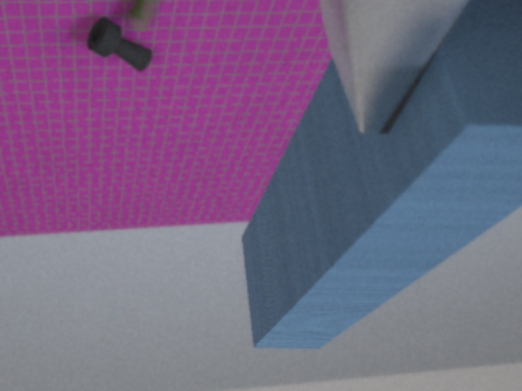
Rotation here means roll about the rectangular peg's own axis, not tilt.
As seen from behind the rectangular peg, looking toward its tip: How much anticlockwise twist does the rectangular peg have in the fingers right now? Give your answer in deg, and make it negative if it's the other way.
-1
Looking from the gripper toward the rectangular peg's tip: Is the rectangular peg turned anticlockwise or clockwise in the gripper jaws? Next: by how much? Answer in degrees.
clockwise, 1°
